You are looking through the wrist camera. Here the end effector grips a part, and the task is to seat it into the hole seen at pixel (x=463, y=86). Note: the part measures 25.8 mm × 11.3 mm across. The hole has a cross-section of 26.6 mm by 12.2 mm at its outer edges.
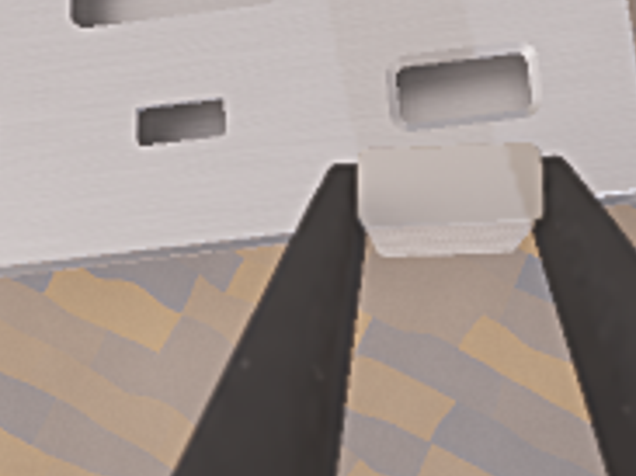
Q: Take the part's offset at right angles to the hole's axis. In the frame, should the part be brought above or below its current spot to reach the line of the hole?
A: Above
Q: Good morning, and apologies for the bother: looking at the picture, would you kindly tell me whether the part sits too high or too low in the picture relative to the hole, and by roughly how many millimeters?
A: Too low, by 29.4 mm
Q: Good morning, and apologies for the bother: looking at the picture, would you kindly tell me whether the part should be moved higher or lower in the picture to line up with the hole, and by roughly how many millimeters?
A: Higher, by 29.4 mm
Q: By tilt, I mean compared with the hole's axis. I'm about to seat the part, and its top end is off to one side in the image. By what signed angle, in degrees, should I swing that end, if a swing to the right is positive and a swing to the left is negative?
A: -4°
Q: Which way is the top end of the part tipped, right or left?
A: It's tipped right.
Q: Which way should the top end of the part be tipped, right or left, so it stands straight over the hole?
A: It should be tipped left.
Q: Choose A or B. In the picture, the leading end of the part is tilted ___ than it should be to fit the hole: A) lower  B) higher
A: B
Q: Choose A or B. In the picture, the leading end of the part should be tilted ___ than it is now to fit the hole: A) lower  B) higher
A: A
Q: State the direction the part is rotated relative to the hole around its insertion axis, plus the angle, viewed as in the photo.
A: clockwise, 4°
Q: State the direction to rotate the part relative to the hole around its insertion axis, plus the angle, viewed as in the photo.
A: counterclockwise, 4°
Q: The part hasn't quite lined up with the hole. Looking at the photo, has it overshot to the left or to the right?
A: It has overshot to the left.
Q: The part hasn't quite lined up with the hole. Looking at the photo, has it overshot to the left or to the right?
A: It has overshot to the left.
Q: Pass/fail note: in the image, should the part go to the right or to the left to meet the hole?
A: To the right
